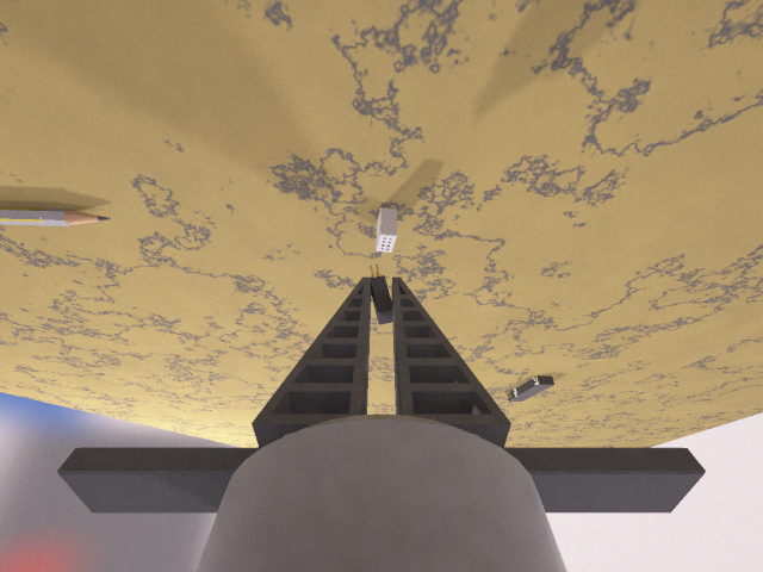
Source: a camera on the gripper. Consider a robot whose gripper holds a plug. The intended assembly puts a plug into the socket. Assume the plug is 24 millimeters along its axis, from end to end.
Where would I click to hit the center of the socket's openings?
(386, 244)
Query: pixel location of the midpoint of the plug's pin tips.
(373, 270)
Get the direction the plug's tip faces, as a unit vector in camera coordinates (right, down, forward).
[-0.22, -0.83, 0.52]
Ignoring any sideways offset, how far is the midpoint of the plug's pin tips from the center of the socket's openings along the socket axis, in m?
0.0150 m
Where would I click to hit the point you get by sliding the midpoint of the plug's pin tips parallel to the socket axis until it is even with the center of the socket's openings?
(374, 243)
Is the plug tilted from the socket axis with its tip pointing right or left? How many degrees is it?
13° left
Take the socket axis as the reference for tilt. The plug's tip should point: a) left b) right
b
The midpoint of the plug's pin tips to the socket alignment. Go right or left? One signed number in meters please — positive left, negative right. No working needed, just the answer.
-0.0055
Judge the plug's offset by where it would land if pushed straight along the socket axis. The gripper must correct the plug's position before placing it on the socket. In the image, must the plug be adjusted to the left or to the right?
To the right
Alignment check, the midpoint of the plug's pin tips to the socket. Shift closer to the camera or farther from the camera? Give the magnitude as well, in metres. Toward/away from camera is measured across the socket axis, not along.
0.0004 m farther
